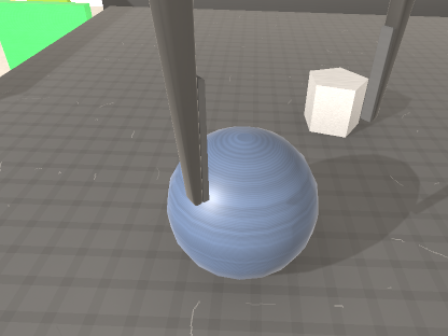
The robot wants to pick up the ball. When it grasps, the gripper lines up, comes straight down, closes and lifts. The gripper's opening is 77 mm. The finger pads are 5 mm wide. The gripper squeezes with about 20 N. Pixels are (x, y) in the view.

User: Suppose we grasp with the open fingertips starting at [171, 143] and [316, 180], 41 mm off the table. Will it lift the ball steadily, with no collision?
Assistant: No
